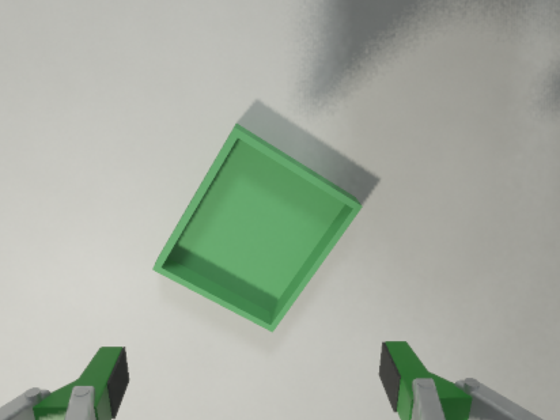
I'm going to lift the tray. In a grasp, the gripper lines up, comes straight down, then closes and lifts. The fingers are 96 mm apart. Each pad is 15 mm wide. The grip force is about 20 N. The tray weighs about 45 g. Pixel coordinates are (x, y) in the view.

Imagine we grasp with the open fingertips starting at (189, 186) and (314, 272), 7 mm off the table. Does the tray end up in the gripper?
Yes
